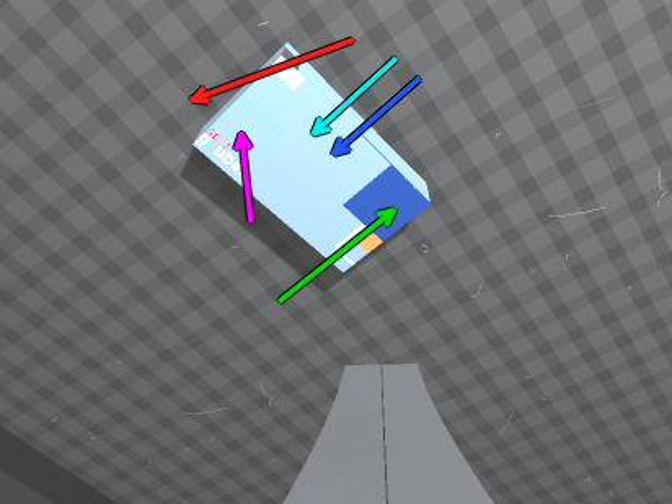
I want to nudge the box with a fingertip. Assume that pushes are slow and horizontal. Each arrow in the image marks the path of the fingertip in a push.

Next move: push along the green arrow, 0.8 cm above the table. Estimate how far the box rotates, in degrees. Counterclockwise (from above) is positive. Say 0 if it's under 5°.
35
